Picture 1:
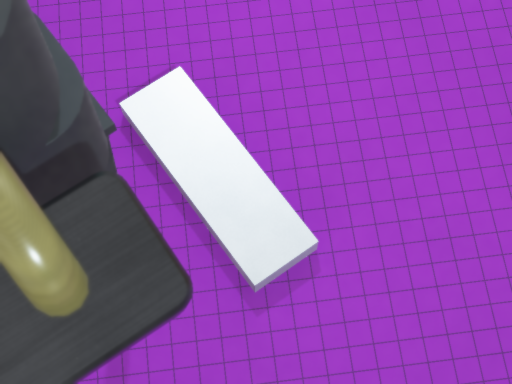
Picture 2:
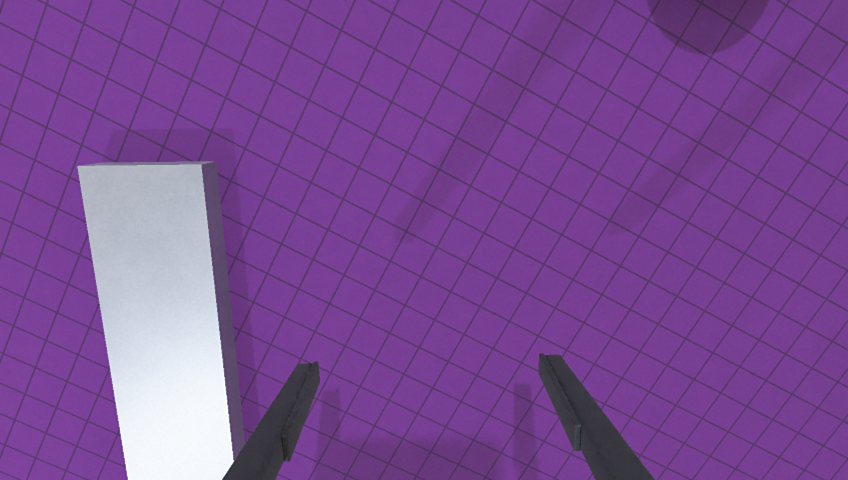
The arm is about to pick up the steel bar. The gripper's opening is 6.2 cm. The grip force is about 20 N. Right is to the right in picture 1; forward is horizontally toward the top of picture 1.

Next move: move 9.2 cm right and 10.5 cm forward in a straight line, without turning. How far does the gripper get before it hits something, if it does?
All the way
